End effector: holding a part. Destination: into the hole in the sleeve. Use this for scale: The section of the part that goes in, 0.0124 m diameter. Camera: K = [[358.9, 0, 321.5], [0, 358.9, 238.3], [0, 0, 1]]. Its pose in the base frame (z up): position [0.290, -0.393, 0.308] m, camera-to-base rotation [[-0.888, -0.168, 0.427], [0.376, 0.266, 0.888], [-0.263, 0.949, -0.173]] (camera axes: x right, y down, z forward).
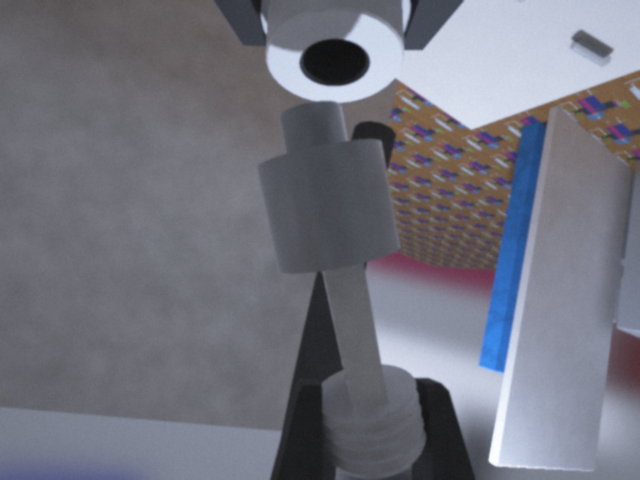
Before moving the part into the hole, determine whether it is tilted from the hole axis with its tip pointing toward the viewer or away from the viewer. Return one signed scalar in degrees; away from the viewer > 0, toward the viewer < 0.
-17

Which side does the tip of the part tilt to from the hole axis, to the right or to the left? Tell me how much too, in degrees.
12° left

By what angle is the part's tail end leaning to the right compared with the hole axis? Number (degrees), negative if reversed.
12

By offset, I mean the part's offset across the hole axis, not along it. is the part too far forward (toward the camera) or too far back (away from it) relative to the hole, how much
too far forward, 0.7 mm

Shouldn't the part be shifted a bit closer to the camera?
No

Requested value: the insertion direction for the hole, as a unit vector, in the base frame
[0.24, -0.08, -0.97]

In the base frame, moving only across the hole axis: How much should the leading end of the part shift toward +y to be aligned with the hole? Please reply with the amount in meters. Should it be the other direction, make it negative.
0.0025

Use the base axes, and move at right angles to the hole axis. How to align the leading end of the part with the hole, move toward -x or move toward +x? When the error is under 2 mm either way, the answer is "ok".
-x

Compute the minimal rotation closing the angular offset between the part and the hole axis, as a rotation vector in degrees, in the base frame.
[19, 5, 4]

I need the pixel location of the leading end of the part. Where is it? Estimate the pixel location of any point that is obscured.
(309, 111)

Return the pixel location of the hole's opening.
(334, 64)

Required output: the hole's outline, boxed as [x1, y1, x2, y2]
[302, 41, 366, 84]

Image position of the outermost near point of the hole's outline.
(336, 41)

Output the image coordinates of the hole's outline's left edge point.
(302, 64)

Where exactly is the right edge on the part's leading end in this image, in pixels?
(339, 105)

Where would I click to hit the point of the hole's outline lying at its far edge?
(333, 84)

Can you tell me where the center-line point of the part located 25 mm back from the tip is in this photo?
(334, 236)

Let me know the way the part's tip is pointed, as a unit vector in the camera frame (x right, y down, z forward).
[-0.20, -0.98, -0.09]

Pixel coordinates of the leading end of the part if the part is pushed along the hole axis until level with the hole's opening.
(310, 62)

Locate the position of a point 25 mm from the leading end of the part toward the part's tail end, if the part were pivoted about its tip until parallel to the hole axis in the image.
(306, 236)

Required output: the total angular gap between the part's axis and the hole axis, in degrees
21
